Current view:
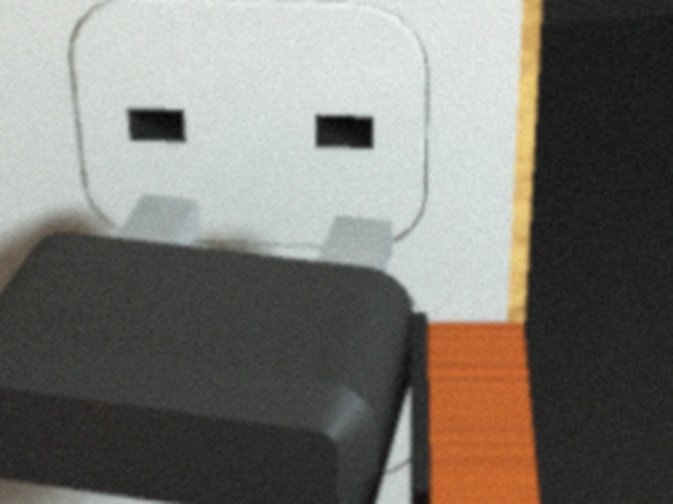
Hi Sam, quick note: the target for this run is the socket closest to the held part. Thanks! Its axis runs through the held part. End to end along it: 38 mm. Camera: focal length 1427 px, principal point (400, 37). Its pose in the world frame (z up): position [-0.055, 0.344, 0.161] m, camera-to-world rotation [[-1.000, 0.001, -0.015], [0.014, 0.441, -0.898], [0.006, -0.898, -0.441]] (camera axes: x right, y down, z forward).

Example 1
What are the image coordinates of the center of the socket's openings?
(250, 128)

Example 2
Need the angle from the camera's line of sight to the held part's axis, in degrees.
37

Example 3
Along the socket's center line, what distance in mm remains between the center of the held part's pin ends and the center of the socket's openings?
11.2 mm

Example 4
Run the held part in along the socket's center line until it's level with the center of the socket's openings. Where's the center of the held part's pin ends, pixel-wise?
(281, 167)

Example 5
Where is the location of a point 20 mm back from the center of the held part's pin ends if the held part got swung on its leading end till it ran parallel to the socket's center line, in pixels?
(238, 332)

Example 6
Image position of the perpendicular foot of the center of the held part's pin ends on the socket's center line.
(234, 179)

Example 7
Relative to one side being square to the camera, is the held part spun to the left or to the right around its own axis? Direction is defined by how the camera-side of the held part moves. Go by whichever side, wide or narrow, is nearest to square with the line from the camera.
left

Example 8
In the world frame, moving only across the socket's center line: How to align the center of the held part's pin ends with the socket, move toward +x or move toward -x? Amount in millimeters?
3.6 mm +x

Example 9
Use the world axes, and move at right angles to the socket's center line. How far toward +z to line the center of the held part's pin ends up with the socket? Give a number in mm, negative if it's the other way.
5.1

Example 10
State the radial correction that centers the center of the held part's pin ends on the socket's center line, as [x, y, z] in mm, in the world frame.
[3.6, -0.3, 5.1]

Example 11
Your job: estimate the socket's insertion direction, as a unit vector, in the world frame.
[-0.07, -1.00, 0.00]

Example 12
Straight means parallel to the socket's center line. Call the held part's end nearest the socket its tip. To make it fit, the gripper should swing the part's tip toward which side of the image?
Left

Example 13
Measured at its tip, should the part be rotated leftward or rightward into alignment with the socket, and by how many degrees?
Leftward, 7°

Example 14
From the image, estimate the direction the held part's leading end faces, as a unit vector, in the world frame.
[-0.20, -0.98, 0.00]

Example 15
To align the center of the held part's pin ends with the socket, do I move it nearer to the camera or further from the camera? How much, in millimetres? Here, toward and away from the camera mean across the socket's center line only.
4.0 mm nearer

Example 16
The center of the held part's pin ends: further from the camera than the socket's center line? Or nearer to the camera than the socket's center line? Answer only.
further
